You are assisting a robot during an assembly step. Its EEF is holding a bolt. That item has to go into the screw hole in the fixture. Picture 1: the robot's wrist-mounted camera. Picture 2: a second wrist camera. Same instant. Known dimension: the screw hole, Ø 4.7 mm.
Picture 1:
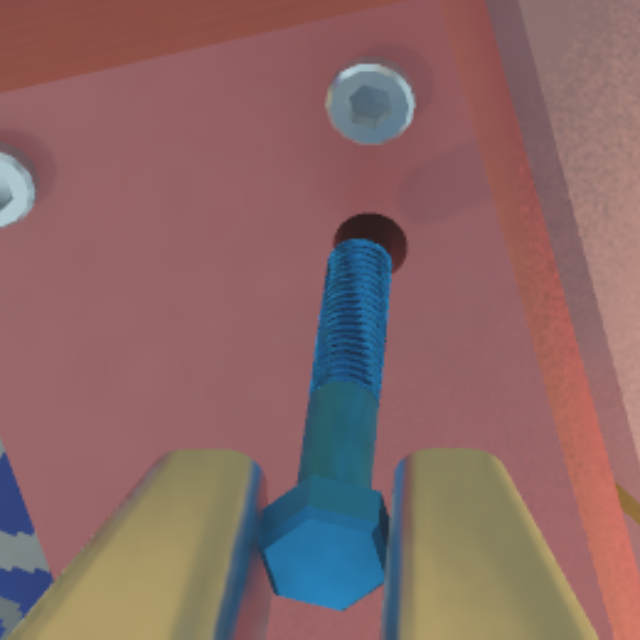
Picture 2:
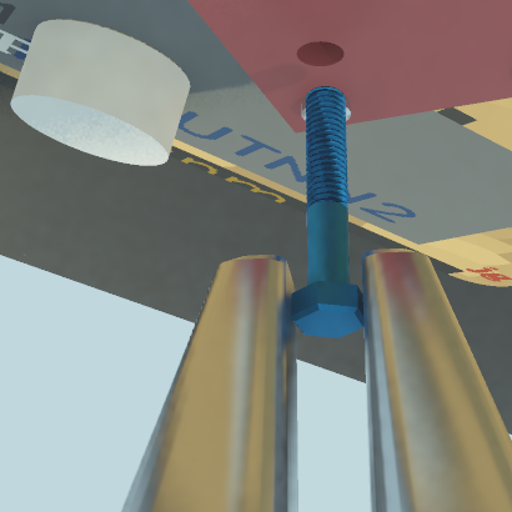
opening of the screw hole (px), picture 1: [370, 246]

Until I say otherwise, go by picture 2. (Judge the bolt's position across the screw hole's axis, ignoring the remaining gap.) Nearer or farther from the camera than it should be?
farther

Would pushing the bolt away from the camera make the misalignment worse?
Yes

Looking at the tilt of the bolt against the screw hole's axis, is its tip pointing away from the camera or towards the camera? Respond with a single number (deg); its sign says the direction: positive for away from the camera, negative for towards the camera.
+9
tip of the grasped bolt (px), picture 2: [325, 97]
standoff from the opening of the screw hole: 4.2 mm
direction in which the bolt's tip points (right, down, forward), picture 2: [-0.05, -0.92, 0.39]
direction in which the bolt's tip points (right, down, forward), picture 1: [0.00, -0.46, 0.89]
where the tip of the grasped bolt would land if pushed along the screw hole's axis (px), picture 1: [365, 231]
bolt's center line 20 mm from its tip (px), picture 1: [332, 498]
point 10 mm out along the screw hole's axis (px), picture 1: [357, 327]
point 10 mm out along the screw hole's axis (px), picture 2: [323, 147]
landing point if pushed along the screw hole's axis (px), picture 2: [324, 59]
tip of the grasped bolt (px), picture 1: [359, 263]

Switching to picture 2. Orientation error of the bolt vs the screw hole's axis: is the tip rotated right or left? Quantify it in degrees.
right, 1°
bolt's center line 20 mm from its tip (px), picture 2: [328, 277]
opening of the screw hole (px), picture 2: [320, 54]

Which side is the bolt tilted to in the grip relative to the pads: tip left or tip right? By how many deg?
0°
